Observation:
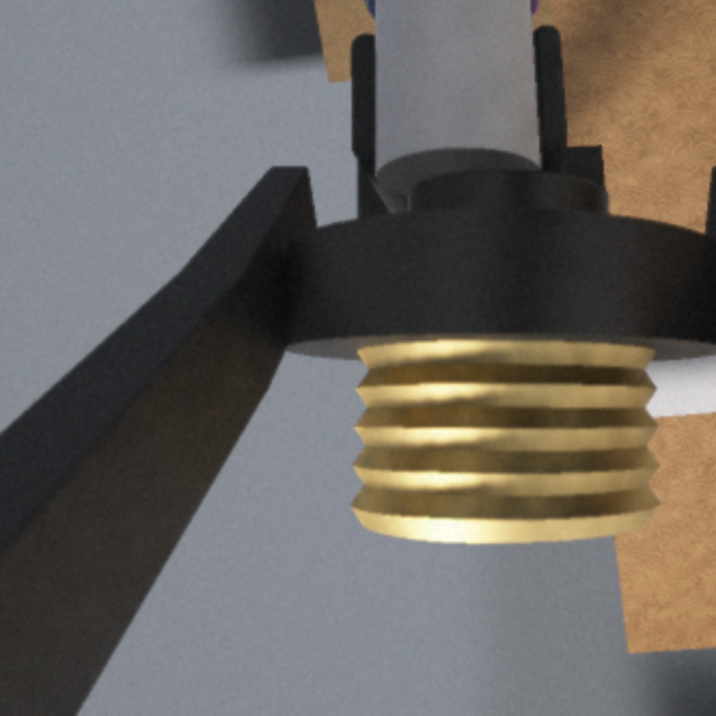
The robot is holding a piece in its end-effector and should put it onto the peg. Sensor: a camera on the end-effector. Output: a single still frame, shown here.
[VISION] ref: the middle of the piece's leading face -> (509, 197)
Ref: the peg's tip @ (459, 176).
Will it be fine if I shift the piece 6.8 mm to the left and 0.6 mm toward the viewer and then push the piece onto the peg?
Not yet. Swing the piece's rear end 3 degrees to the right and 3 degrees toward the viewer, pivoting on its leading end. Then make that move, and slide it straight on.
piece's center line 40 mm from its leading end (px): (506, 496)
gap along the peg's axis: 3.1 mm
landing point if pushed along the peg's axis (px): (508, 176)
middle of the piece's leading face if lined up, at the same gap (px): (460, 197)
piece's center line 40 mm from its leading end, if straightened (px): (524, 497)
